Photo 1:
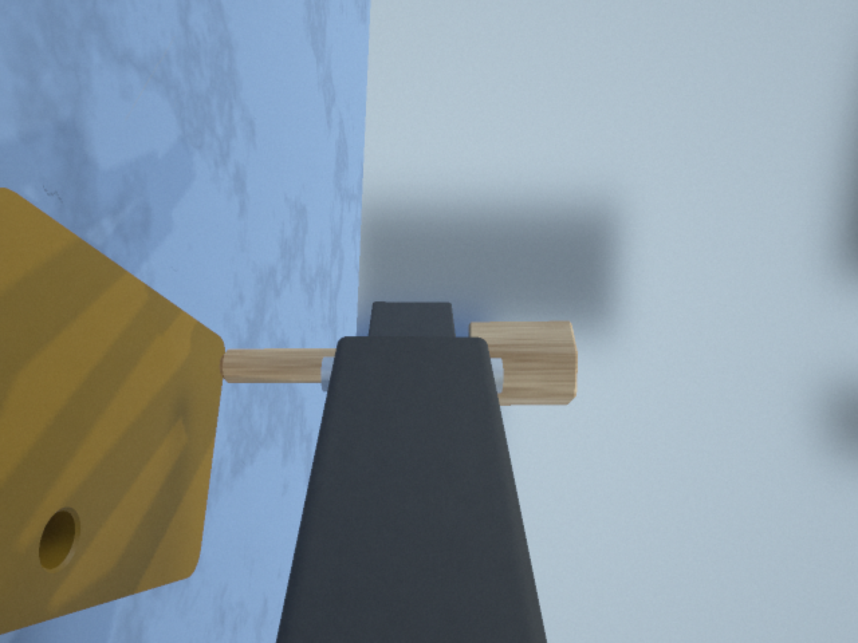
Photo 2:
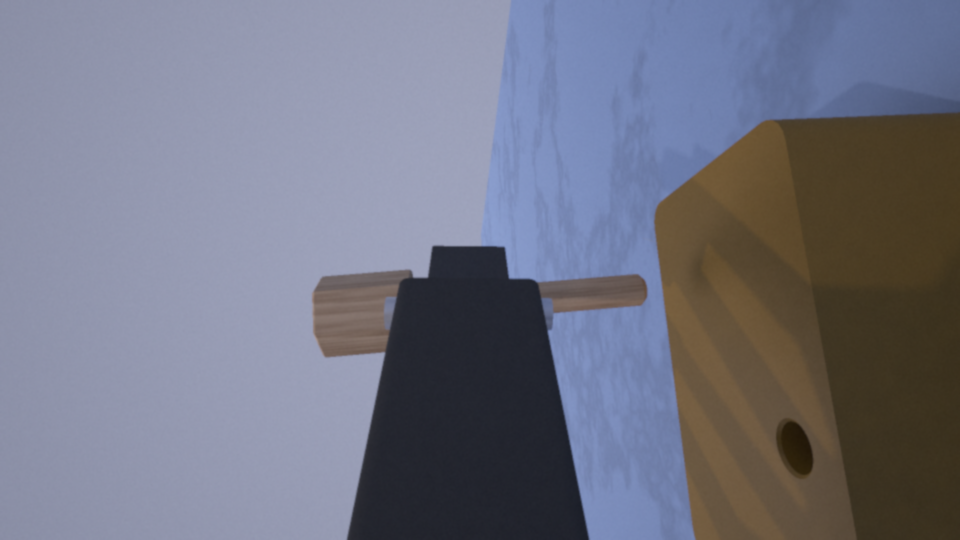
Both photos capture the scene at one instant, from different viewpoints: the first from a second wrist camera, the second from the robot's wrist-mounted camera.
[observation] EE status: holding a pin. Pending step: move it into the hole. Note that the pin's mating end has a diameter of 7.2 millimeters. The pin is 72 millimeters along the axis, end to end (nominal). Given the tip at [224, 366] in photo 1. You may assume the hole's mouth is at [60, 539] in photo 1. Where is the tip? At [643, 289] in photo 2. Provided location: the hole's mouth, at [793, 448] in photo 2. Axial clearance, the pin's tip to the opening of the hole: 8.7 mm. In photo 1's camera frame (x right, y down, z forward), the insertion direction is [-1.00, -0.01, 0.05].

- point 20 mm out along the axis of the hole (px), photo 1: [194, 544]
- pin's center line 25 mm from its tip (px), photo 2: [533, 298]
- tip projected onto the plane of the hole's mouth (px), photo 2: [681, 287]
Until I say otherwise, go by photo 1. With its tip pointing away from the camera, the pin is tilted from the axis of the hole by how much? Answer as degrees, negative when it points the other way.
+1
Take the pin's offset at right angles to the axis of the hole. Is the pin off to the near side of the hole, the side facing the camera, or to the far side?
far
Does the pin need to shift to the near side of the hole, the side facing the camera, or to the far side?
near
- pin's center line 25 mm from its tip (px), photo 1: [341, 365]
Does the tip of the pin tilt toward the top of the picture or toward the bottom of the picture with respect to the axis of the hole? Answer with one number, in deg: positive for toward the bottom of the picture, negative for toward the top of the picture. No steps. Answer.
+1
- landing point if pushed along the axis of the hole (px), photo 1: [183, 365]
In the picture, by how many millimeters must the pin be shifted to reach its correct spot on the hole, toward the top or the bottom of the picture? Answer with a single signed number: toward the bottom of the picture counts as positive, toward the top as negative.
+30.0 mm
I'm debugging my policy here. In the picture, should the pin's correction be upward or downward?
Downward
